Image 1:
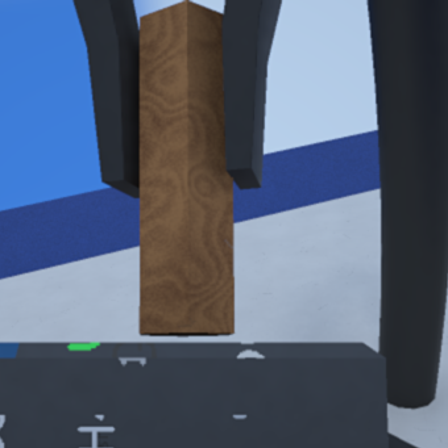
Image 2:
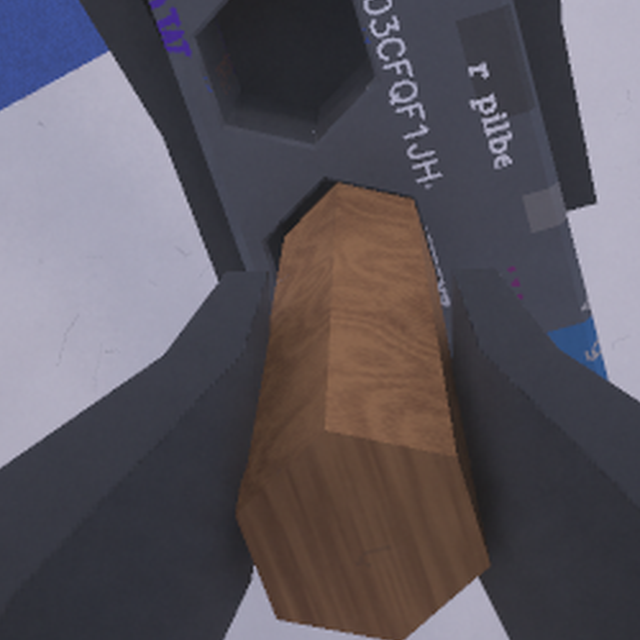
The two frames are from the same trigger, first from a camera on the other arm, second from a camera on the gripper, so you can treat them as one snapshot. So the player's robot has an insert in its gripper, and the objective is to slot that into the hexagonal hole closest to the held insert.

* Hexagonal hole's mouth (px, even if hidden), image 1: (194, 350)
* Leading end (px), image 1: (185, 334)
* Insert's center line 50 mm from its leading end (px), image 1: (184, 90)
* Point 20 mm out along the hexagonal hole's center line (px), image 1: (193, 251)
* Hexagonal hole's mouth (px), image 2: (351, 260)
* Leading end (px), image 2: (360, 253)
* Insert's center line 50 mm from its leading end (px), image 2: (362, 454)
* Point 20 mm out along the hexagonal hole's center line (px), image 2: (351, 322)
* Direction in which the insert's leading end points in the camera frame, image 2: [0.00, -0.32, 0.95]
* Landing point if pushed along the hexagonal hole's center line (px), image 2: (359, 245)
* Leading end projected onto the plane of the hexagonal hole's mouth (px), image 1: (185, 350)
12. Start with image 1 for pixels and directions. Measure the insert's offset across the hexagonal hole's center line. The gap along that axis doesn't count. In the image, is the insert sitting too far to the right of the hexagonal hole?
No
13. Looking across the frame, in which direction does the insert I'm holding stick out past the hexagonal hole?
To the left.
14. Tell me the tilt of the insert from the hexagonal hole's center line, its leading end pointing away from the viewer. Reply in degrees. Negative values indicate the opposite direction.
0
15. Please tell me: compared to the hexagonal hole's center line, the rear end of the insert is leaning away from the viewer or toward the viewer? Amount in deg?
0°
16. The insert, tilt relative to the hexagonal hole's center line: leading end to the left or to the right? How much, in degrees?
0°
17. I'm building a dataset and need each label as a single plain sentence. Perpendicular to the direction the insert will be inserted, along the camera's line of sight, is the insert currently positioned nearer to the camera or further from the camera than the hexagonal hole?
It is positioned nearer to the camera.
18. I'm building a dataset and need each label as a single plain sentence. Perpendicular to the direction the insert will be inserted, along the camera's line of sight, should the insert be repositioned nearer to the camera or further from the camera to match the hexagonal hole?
It should be repositioned further from the camera.
